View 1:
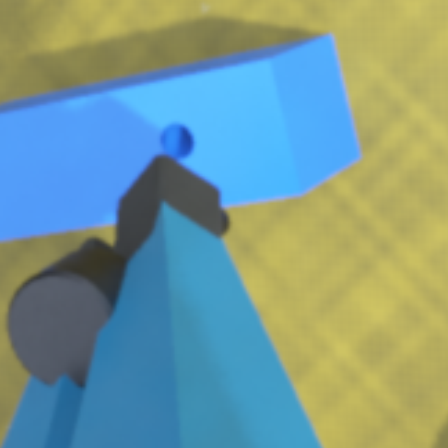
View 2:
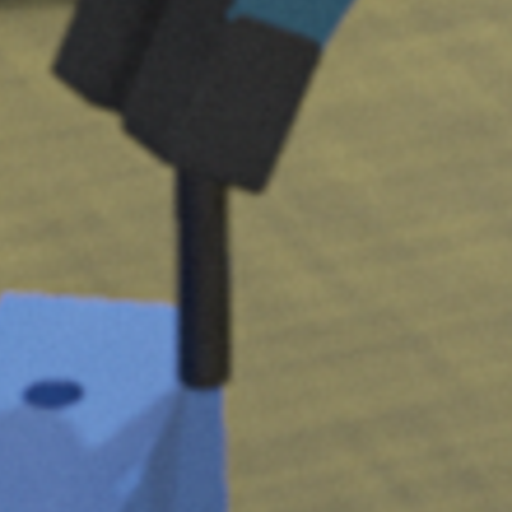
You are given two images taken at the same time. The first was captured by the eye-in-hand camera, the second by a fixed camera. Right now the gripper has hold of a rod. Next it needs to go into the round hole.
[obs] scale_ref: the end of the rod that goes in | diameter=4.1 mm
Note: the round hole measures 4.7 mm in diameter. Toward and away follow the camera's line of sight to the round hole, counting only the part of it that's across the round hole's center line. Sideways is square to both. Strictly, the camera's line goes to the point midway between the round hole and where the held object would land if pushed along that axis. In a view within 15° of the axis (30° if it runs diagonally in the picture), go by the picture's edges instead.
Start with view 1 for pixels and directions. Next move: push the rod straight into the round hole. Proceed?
Not yet. Tilt the rod's back end 5.1 degrees away from the camera, pivoting on its tip. Shift the rod 11 mm up in the image. Then guide it straight in.
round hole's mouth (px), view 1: (177, 141)
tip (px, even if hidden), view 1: (215, 220)
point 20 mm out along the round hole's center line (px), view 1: (100, 176)
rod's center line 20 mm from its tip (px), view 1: (156, 262)
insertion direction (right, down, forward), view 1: [0.49, -0.16, 0.86]
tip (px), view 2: (203, 383)
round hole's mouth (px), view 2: (53, 393)
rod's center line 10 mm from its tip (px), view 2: (202, 251)
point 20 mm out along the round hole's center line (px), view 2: (39, 139)
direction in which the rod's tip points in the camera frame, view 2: [0.02, 0.98, 0.22]
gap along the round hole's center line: 0 mm
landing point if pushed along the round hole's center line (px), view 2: (204, 387)
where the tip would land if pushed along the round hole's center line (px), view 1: (216, 219)
